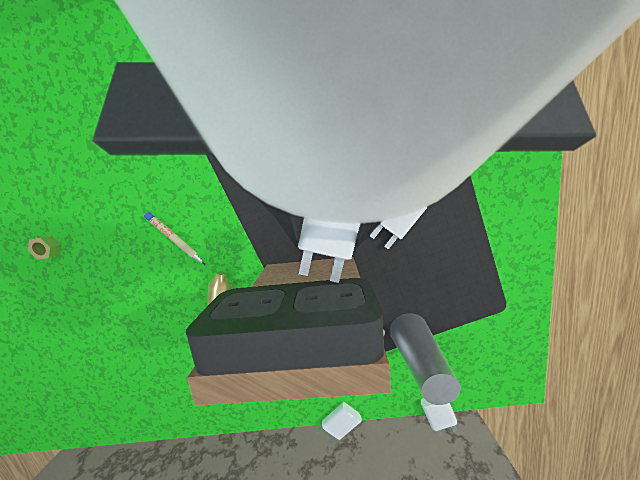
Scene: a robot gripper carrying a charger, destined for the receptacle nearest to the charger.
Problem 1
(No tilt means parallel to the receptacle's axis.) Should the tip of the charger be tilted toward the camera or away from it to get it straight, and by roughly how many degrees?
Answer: Away from the camera, 5°
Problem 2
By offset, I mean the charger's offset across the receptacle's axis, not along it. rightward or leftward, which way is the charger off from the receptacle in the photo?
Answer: leftward
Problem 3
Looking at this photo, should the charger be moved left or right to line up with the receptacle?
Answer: It should be moved right.
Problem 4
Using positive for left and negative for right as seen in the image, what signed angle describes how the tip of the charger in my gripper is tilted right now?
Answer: 19°
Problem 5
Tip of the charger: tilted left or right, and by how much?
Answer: Left by 19°
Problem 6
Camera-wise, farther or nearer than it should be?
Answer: Farther
